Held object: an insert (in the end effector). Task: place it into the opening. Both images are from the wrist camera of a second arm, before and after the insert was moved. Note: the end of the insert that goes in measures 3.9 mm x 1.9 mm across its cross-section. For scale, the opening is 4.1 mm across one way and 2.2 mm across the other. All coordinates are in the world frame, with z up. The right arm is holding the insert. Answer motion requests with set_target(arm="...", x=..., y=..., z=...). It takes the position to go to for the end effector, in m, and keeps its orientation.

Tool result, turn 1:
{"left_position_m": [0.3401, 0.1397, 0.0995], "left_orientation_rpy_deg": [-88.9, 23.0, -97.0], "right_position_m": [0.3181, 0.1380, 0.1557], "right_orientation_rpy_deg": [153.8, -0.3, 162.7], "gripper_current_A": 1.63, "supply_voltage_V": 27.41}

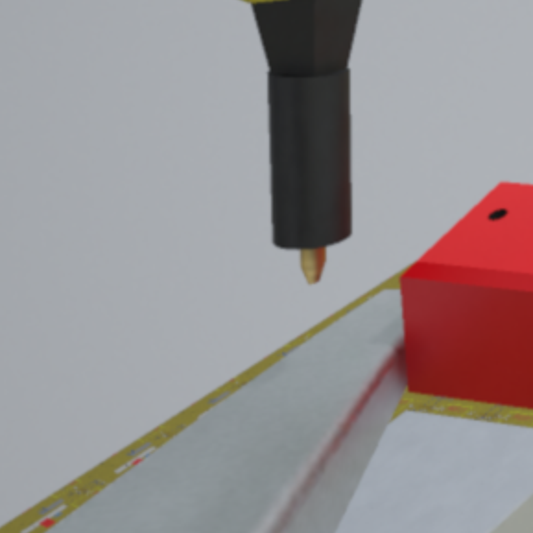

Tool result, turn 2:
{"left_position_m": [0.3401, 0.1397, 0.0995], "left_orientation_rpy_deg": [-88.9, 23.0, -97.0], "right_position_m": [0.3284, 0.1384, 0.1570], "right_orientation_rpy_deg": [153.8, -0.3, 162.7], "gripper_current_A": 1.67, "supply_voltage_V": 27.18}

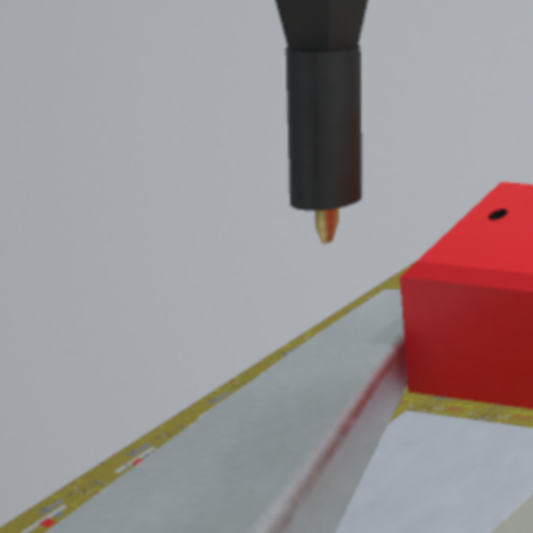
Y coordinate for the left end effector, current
0.1397
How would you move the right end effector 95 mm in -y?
set_target(arm="right", x=0.3284, y=0.0434, z=0.1570)
